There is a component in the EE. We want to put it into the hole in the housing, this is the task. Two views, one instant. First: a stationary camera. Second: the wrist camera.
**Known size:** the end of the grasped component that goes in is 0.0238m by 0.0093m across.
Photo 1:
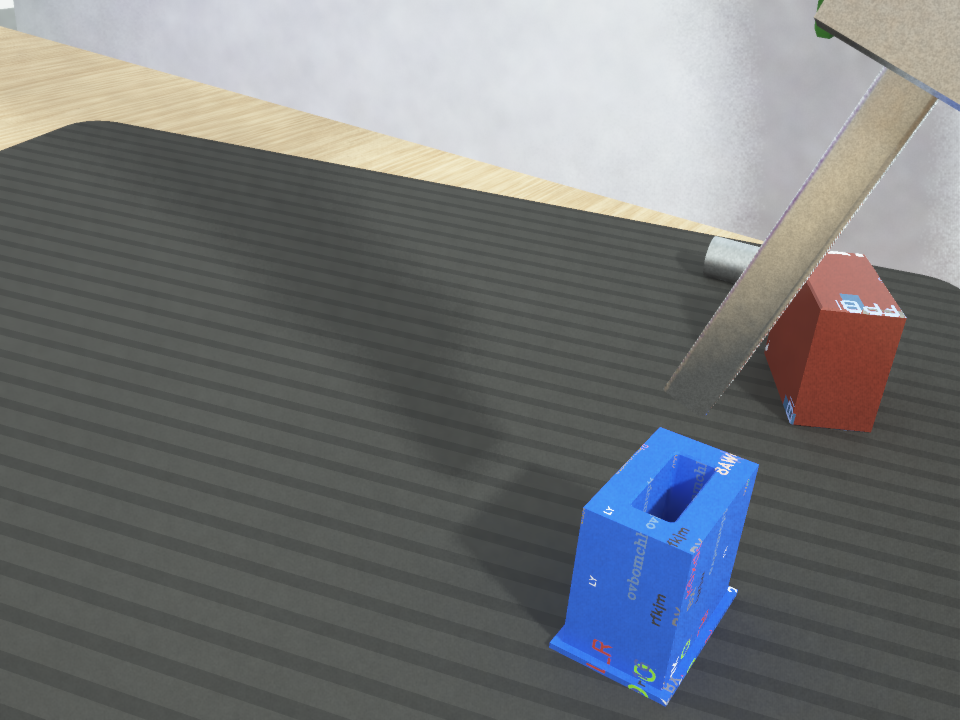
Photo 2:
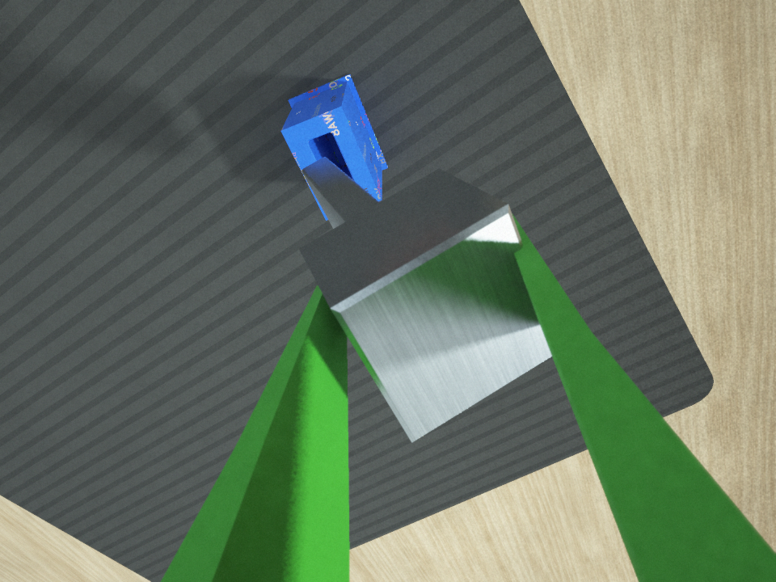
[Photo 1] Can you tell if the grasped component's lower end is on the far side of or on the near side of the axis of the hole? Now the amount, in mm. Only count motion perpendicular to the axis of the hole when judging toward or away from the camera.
0 mm

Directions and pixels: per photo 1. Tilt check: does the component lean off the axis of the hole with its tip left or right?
Left

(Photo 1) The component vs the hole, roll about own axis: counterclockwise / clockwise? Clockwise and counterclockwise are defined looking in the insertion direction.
Counterclockwise

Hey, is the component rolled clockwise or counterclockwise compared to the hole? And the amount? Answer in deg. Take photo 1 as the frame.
2° counterclockwise

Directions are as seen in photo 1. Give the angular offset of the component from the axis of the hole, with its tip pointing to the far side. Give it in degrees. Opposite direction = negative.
4

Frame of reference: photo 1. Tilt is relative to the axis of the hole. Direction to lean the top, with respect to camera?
Away from the camera.

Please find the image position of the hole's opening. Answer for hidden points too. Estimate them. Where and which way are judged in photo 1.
(674, 485)

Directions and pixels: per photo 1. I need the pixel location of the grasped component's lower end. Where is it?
(703, 379)

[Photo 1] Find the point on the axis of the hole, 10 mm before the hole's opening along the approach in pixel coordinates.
(683, 445)

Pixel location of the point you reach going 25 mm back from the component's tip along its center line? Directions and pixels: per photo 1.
(772, 282)

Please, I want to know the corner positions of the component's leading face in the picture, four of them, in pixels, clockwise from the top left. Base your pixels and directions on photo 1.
(703, 344), (740, 370), (703, 419), (662, 389)

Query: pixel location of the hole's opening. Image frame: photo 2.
(333, 166)

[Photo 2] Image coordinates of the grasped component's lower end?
(330, 194)

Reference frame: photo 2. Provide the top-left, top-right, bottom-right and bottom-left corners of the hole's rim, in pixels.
(307, 141), (331, 131), (358, 190), (334, 199)

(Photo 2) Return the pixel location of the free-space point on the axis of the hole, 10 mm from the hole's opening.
(330, 177)

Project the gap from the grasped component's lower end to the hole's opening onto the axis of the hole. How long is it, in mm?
26 mm

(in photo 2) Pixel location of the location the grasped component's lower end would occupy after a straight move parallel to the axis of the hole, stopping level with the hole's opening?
(336, 165)

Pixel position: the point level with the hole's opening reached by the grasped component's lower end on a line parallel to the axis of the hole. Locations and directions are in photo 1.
(680, 487)
